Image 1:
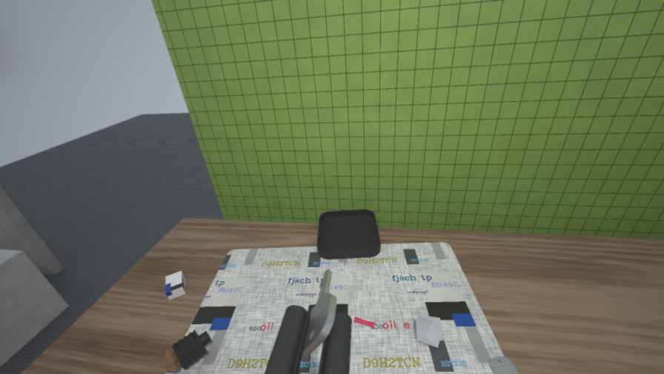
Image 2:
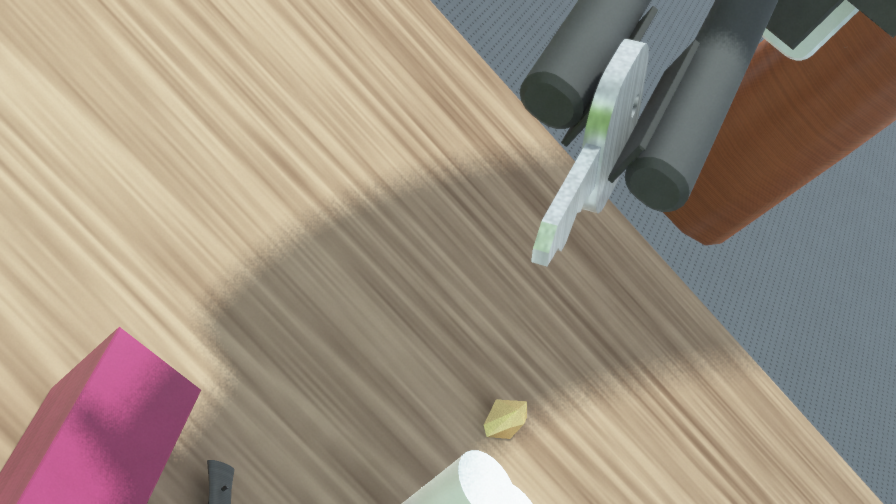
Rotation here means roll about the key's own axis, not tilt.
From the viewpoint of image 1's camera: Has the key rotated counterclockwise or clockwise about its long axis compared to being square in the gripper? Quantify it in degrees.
29° clockwise

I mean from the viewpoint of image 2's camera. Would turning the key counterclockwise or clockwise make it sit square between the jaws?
clockwise
